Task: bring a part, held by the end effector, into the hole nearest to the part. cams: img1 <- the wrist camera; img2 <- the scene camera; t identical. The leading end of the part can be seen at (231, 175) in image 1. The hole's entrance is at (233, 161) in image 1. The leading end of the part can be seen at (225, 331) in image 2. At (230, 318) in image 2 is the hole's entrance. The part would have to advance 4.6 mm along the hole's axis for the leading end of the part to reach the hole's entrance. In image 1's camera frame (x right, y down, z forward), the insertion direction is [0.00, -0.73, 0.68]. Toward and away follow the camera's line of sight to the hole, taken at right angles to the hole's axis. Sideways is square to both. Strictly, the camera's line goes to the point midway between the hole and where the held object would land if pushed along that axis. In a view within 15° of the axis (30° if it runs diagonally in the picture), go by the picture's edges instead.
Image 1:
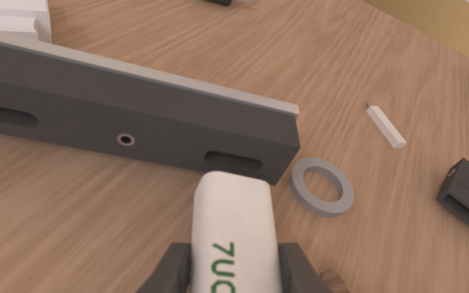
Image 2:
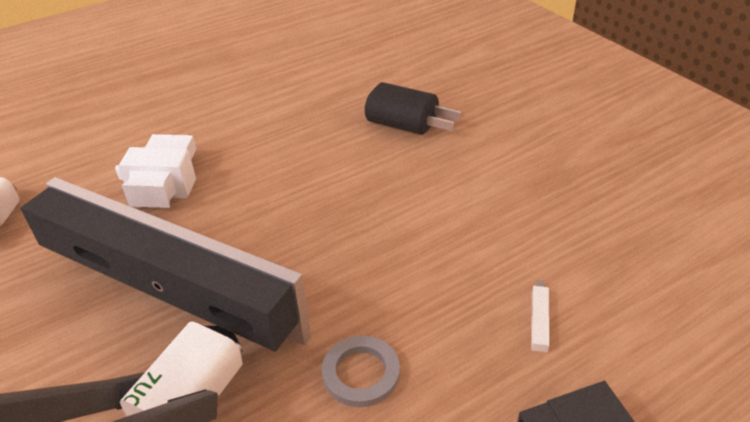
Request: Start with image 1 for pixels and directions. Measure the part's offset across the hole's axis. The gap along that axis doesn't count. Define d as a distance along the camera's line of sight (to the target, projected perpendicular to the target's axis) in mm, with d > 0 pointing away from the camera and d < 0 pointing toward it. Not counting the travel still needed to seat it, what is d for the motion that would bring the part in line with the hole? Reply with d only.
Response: -3
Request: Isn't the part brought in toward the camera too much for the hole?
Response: No
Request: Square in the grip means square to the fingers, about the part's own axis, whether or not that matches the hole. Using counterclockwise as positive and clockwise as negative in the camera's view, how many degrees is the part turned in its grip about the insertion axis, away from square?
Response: -20.9°
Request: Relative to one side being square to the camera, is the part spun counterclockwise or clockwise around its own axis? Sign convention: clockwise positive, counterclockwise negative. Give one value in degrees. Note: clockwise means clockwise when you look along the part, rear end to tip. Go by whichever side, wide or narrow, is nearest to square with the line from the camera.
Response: 21.7
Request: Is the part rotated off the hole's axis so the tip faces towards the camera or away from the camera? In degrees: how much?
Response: towards, 0.4°
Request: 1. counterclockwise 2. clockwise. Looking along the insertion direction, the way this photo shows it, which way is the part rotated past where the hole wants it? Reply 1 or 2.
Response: 2
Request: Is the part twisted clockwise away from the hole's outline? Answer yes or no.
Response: Yes
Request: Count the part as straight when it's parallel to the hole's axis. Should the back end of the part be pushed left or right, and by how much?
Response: Left, 1.7°
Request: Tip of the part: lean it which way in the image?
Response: Right
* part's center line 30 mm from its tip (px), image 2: (182, 384)
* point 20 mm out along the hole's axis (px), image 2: (201, 352)
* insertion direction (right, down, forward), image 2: [0.47, -0.60, 0.65]
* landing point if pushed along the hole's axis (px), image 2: (232, 324)
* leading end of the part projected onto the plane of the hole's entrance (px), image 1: (231, 166)
